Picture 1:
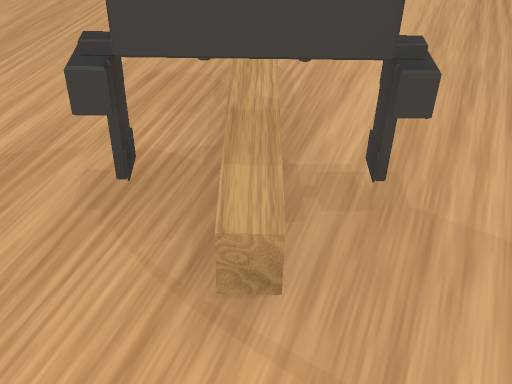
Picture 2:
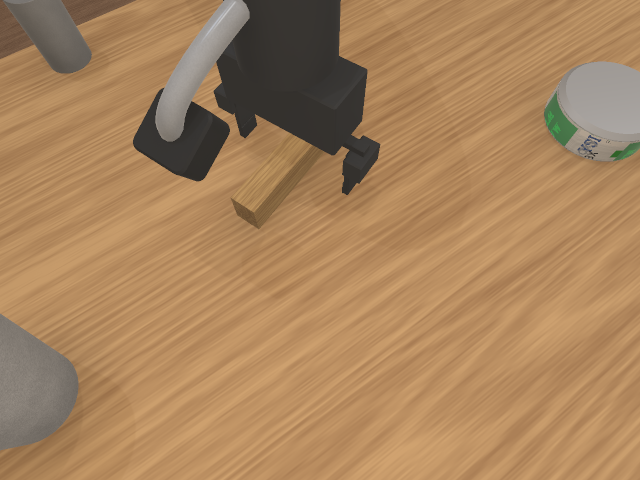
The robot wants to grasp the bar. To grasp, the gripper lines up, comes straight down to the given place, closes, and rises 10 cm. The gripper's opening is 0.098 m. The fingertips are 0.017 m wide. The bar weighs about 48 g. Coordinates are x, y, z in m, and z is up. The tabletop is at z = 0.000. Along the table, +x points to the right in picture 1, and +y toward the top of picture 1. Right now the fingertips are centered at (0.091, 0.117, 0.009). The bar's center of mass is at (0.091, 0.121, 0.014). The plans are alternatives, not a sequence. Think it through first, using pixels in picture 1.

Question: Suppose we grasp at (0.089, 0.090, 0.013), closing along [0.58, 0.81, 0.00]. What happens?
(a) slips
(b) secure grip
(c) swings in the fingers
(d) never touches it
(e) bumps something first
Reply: Open fingertips: (155, 279) and (314, 146)
Their height above the table: 0.013 m
Way in: clear.
The fingers overlap it by 0.015 m from their tips.
Width at the pads: 0.058 m
Once gripped, the pads press on it head-on.
Weight: about 48 g
Center of mass: (252, 155), 0.028 m horizontally from the middle of where it's gripped
The pads can hold that.
Answer: b

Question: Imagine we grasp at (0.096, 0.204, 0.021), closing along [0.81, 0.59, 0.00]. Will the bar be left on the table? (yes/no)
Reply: Open fingertips: (182, 78) and (333, 34)
Their height above the table: 0.021 m
Way in: clear.
The fingers overlap it by 0.007 m from their tips.
They only catch its edge, so the first finger pushes it aside.
Answer: yes
